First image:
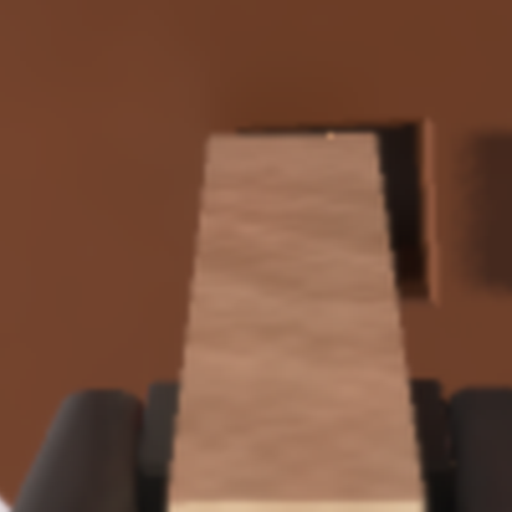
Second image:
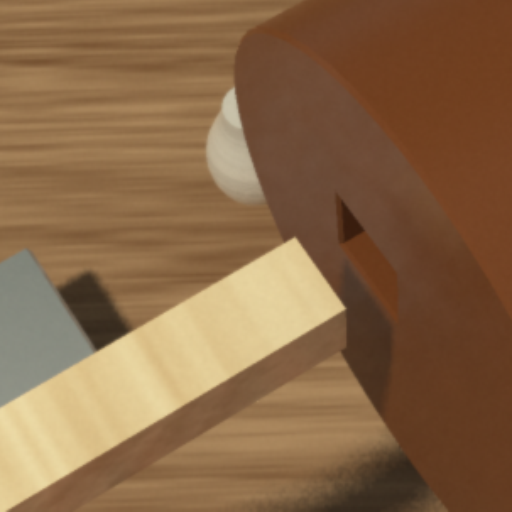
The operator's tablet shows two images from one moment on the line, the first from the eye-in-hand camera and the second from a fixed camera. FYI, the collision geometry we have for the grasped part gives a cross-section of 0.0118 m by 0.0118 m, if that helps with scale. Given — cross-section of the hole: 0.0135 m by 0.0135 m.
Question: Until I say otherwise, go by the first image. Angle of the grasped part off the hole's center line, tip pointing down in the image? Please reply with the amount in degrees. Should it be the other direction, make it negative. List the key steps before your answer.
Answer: Tip at [292, 215]
50 mm back along its center line: [295, 422]
If it were straight, that would be at [295, 422]
The difference has a component of 0.0 px down in the image
At about 16.9 px/mm, that's 0.0 / 16.9 = 0.0 mm
Its rear end leans asin(0.0 / 50) = 0° that way
Answer: 0

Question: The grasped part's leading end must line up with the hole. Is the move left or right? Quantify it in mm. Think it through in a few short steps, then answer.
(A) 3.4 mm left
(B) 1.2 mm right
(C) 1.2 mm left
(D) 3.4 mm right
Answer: Tip at [292, 215], hole at [337, 218]
Gap along the axis ≈ 8.5 mm
Pushed straight in, it lands at [292, 189]
Its miss has a component of 45.5 px left
Scale that way ≈ 13.39 px/mm
Offset = 45.5 / 13.39 = 3.4 mm
Answer: D

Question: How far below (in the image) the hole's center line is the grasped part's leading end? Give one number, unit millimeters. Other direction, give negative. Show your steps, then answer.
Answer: Tip at [292, 215], hole at [337, 218]
Gap along the axis ≈ 8.5 mm
Pushed straight in, it lands at [292, 189]
Its miss has a component of 29.1 px up in the image
Scale that way ≈ 13.1 px/mm
Offset = 29.1 / 13.1 = 2.2 mm
Answer: -2.2

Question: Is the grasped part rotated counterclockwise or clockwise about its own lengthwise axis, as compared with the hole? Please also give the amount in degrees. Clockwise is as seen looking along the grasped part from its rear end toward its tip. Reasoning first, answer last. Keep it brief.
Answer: Across its tip, its midline runs from [210, 216] to [374, 214]
Matched to the hole, that would run from [210, 220] to [374, 211]
So it's rolled about 3° clockwise
Answer: Clockwise, 3 degrees
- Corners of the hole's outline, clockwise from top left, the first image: [242, 134], [424, 124], [431, 300], [253, 309]
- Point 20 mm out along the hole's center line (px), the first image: [342, 286]
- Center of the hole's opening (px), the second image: [366, 258]
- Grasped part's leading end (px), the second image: [321, 292]
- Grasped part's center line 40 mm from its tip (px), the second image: [46, 454]
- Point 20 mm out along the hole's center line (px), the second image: [236, 335]
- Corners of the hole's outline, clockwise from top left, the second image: [337, 195], [394, 272], [396, 320], [340, 245]
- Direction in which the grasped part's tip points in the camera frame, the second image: [0.84, -0.46, 0.28]
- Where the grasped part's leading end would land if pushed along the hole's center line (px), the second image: [376, 259]
